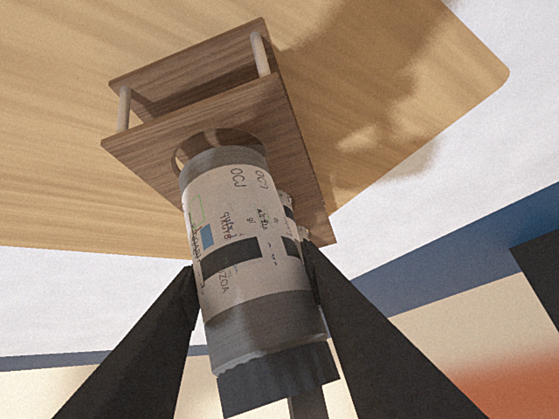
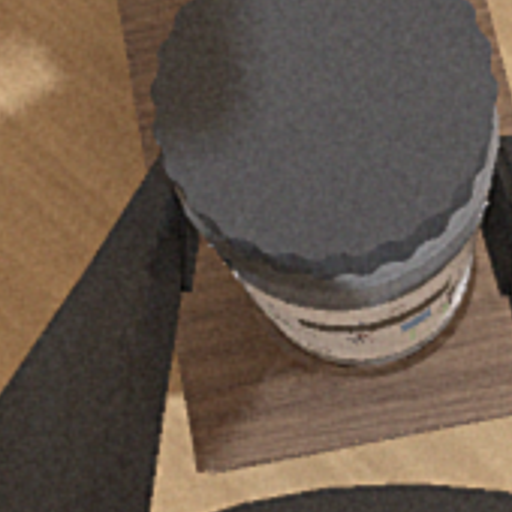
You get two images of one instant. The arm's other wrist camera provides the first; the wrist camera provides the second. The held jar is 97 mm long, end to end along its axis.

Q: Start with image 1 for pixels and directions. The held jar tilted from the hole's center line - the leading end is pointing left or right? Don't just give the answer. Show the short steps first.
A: Leading end at [223, 174]
50 mm back along its center line: [249, 269]
If it were straight, that would be at [235, 272]
The difference has a component of 14.0 px right
At about 2.52 px/mm, that's 14.0 / 2.52 = 5.6 mm
Its tail end leans asin(5.6 / 50) = 6° that way, so its leading end points left
So: Left

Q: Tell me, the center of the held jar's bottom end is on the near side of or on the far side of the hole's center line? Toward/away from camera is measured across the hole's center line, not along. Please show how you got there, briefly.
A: Leading end at [223, 174], hole at [222, 163]
Gap along the axis ≈ 7.7 mm
Pushed straight in, it lands at [222, 161]
Its miss has a component of 2.1 px to the near side
Scale that way ≈ 1.32 px/mm
Offset = 2.1 / 1.32 = 1.6 mm
So: Near side

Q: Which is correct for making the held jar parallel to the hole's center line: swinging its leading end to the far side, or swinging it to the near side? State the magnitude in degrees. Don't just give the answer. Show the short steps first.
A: Leading end at [223, 174]
50 mm back along its center line: [249, 269]
If it were straight, that would be at [235, 272]
The difference has a component of 0.5 px to the near side
At about 0.89 px/mm, that's 0.5 / 0.89 = 0.6 mm
Its tail end leans asin(0.6 / 50) = 1° that way, so its leading end points to the far side
So: 1 degree to the near side
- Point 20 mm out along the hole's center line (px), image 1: [226, 197]
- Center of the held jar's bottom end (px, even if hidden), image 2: [360, 259]
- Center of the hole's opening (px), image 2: [358, 259]
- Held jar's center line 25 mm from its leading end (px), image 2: [353, 231]
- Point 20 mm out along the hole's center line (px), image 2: [365, 238]
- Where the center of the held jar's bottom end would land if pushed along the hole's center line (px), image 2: [358, 267]
